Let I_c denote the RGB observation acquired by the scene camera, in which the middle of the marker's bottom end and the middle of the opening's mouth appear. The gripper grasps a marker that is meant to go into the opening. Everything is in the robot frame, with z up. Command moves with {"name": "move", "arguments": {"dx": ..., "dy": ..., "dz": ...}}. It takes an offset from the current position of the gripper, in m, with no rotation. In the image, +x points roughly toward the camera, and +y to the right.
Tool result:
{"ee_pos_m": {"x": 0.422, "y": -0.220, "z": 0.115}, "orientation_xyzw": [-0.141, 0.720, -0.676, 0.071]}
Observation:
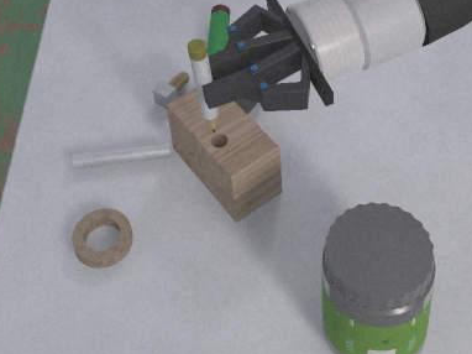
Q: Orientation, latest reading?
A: [-0.141, 0.720, -0.676, 0.071]
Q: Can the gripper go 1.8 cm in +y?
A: {"name": "move", "arguments": {"dx": 0.000, "dy": 0.018, "dz": 0.000}}
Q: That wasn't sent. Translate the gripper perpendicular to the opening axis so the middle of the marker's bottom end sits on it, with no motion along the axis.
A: {"name": "move", "arguments": {"dx": -0.001, "dy": 0.003, "dz": 0.000}}
